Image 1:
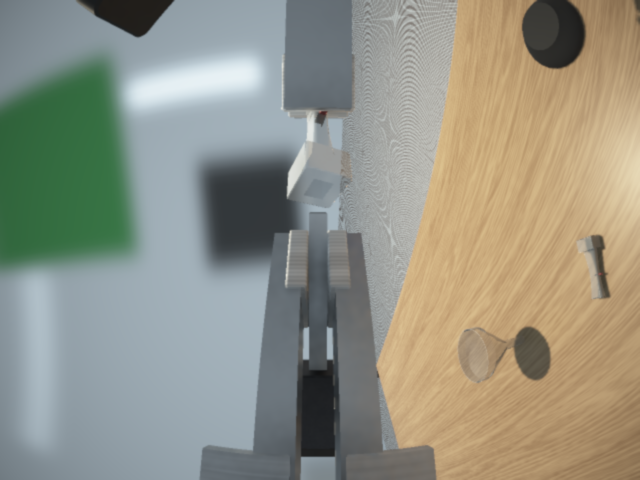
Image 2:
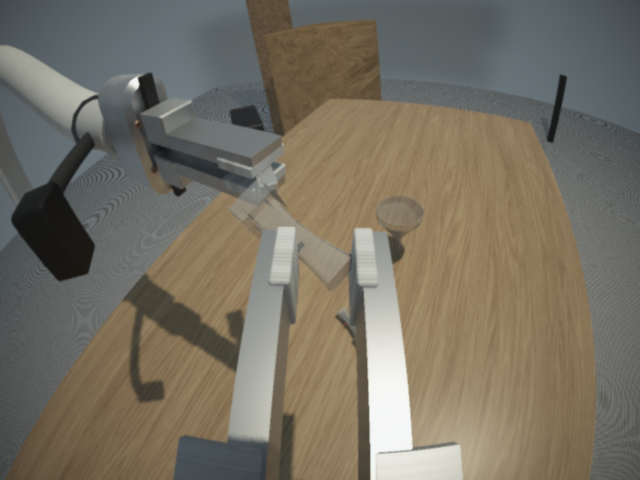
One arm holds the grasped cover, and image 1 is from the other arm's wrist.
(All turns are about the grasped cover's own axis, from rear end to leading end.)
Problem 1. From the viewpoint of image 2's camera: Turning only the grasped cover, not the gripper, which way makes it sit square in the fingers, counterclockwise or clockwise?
clockwise
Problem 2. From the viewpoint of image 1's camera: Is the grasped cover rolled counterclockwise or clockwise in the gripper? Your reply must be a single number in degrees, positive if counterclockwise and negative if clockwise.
-24
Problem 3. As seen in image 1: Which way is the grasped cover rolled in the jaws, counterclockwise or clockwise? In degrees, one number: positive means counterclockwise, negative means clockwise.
-24
